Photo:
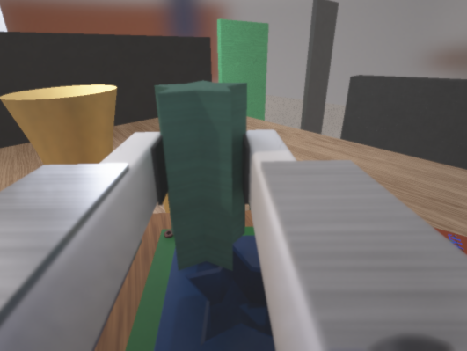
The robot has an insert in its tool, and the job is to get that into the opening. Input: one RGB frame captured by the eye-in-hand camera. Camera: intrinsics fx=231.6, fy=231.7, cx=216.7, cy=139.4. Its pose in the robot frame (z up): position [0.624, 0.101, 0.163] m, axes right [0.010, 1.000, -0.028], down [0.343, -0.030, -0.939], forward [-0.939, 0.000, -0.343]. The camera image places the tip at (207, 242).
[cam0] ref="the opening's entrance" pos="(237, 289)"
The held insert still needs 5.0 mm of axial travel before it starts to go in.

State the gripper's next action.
Shift the insert 10.7 mm right and 17.2 mm to the near side. Then slide it straight in.
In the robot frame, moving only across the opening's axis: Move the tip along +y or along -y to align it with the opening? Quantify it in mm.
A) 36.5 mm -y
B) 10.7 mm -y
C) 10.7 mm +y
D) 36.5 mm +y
C
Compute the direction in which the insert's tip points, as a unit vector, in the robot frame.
[0.00, 0.00, -1.00]
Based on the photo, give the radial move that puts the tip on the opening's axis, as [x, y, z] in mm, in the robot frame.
[17.2, 10.7, 0.0]
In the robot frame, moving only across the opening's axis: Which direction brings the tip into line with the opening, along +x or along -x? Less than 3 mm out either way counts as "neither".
+x
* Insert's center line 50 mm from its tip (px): (201, 126)
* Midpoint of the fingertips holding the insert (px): (205, 155)
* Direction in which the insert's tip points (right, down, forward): [0.03, 0.94, 0.34]
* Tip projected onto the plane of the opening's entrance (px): (208, 251)
